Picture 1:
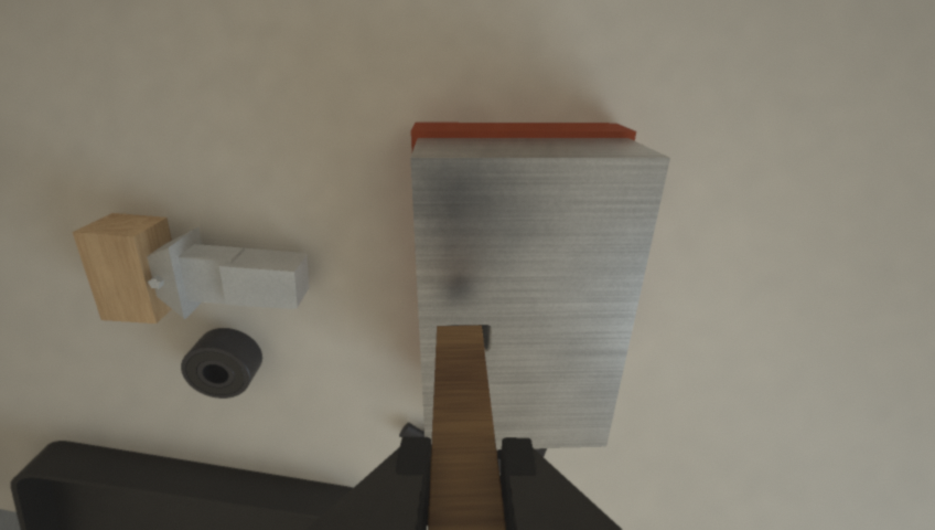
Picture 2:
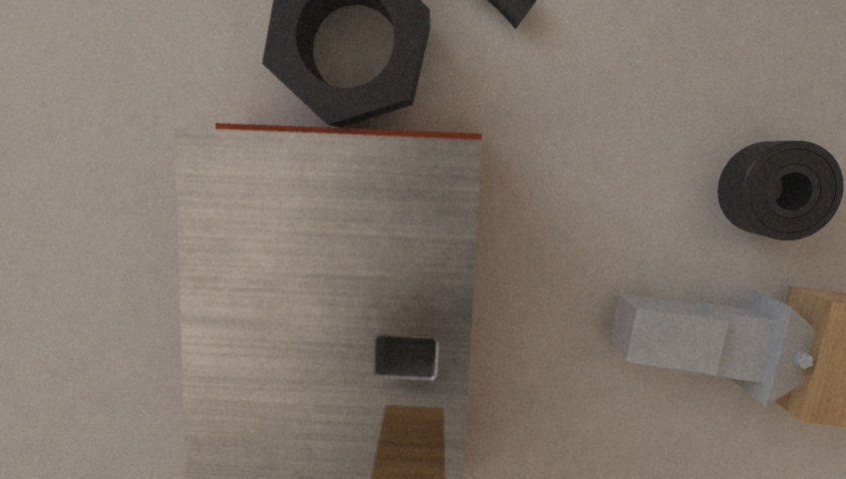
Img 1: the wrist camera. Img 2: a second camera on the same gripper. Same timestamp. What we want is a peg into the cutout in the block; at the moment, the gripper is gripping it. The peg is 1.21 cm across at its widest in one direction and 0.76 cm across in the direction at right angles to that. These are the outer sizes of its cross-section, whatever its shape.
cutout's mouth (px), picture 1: [467, 338]
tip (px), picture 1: [459, 337]
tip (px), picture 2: [413, 423]
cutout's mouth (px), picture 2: [405, 357]
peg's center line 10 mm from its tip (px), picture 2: [411, 449]
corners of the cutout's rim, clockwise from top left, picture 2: [375, 336], [436, 339], [434, 378], [374, 375]
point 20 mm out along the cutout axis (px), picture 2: [399, 396]
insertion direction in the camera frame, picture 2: [0.03, -0.16, 0.99]
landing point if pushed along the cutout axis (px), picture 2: [415, 397]
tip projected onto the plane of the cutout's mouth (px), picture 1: [458, 312]

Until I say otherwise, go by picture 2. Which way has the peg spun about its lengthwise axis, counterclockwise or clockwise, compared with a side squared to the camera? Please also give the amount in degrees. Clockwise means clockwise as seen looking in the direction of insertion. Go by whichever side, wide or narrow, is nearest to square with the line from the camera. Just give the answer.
2° counterclockwise

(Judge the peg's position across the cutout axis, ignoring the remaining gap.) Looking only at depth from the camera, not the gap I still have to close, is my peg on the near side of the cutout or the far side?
It's on the far side.
